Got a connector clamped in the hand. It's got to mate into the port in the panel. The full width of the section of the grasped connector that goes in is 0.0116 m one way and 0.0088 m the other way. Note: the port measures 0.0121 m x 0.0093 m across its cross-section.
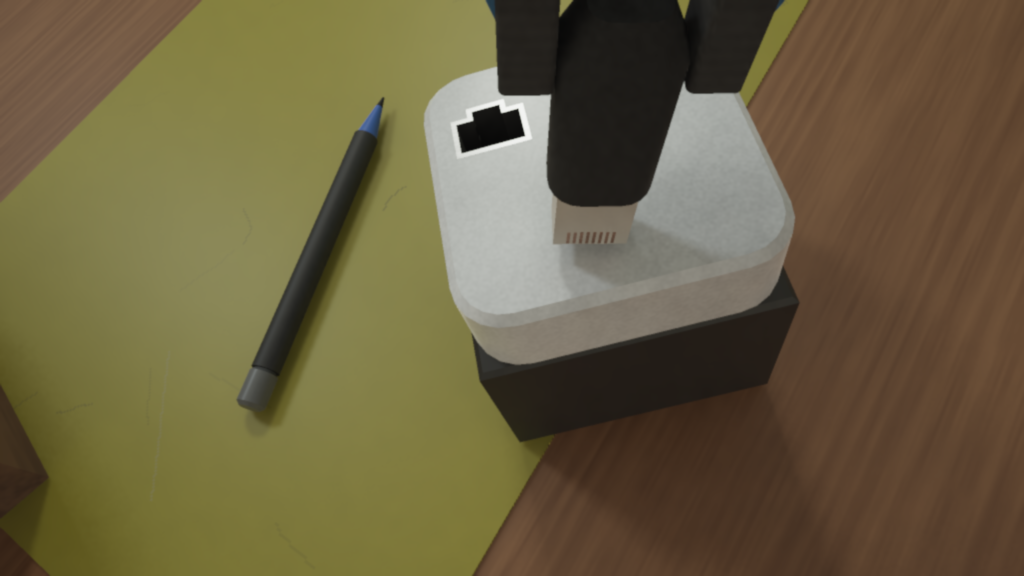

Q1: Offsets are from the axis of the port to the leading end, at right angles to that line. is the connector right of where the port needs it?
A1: yes
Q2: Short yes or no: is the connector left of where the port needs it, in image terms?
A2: No
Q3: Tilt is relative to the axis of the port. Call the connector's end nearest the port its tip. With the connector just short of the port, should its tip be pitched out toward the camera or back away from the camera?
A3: Out toward the camera
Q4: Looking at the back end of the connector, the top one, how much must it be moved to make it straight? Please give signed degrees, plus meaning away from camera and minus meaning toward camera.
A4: +5°
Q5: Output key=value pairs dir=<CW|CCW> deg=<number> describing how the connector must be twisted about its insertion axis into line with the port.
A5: dir=CCW deg=10
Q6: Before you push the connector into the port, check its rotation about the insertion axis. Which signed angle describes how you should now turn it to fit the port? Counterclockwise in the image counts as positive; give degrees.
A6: +10°
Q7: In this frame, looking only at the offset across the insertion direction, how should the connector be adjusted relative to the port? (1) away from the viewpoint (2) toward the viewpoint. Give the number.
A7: 1
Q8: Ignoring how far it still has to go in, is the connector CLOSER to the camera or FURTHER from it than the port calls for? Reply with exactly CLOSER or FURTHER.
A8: CLOSER
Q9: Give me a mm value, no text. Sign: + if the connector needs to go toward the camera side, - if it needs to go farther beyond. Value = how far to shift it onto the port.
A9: -27.2
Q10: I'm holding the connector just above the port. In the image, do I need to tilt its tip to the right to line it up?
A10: Yes
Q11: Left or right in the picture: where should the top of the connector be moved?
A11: Left
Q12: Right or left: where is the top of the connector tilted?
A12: right
